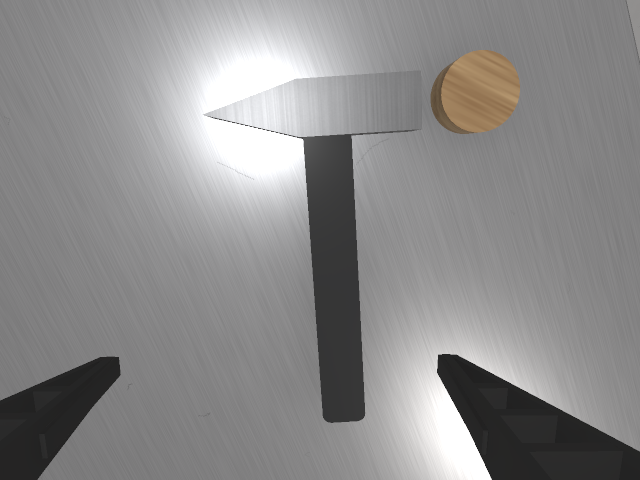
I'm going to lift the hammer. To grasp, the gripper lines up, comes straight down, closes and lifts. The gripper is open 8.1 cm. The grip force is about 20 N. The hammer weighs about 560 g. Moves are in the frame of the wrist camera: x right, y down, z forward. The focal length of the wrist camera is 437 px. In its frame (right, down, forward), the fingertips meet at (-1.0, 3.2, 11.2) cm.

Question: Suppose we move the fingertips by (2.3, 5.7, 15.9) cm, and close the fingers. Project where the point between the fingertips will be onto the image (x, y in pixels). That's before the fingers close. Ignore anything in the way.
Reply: (340, 383)

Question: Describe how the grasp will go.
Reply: It swings in the fingers, since they grip too far from its center of mass.
